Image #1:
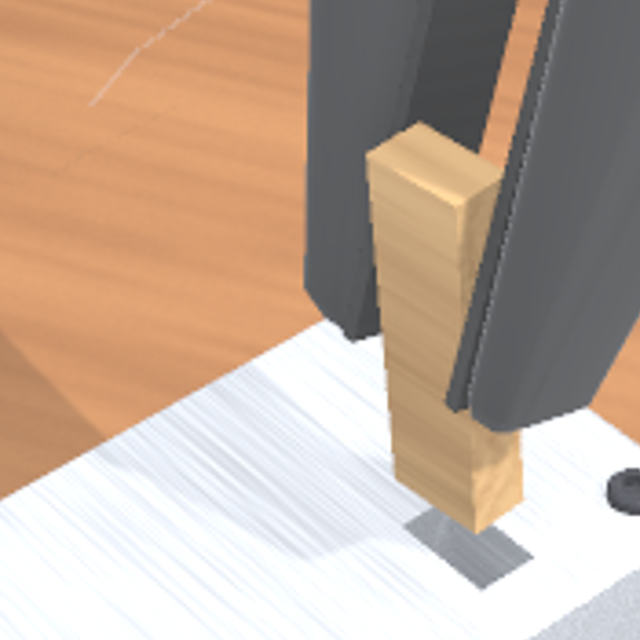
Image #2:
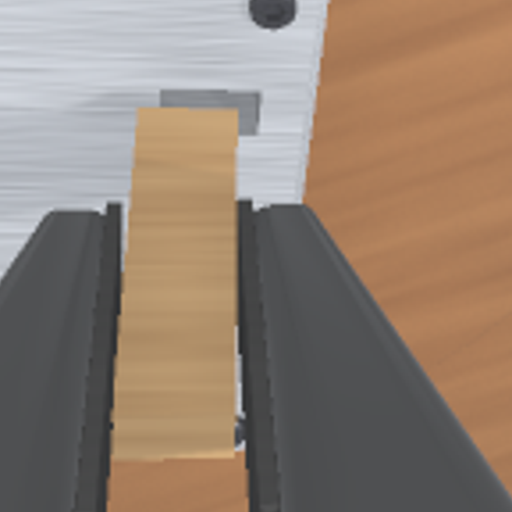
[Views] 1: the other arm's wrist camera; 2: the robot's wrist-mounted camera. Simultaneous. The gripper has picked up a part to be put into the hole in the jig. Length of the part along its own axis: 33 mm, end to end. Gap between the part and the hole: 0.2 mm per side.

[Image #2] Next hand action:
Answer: Roll the part 3 degrees clockwise, as seen from its rear end. Shift the part 2.2 mm right and 1.2 mm away from the camera. Then guide it straight in.
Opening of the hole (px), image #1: (467, 541)
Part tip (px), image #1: (458, 489)
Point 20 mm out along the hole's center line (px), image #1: (466, 357)
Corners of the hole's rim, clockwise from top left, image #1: (401, 526), (454, 493), (535, 557), (481, 591)
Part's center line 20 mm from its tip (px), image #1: (446, 301)
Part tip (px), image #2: (187, 129)
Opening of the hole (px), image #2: (209, 112)
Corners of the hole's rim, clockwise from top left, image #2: (160, 88), (262, 91), (257, 135), (157, 133)
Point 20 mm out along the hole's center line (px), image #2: (212, 270)
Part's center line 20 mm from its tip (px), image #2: (179, 298)
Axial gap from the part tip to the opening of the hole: 3.6 mm
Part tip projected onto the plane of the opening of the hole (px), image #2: (187, 103)
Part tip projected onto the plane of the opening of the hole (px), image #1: (459, 521)
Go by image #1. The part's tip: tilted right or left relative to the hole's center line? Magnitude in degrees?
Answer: 2 degrees right
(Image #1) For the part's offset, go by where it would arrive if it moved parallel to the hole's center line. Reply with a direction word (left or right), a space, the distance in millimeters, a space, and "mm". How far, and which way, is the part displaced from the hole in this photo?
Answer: left 0.7 mm
